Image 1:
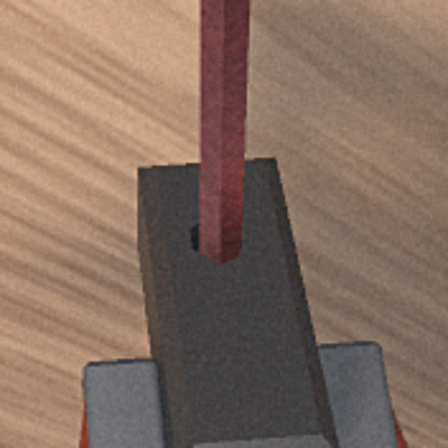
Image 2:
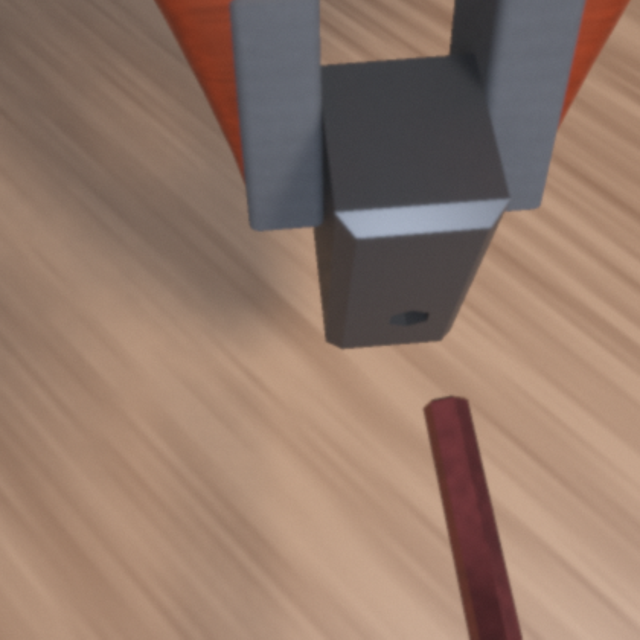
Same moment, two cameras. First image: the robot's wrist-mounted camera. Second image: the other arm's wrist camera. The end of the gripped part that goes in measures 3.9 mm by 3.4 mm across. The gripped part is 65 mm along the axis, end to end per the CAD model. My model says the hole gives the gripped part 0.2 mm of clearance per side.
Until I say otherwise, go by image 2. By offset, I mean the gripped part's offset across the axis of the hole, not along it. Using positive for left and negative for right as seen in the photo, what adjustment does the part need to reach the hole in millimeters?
+2 mm
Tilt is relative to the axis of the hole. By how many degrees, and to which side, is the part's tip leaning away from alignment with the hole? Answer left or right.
2 degrees, left
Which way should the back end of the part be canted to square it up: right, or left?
It should be canted left.
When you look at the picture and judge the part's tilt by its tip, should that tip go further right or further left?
The tip should go further right.
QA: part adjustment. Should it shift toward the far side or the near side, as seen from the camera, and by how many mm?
Far side, 7 mm
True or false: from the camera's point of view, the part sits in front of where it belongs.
True
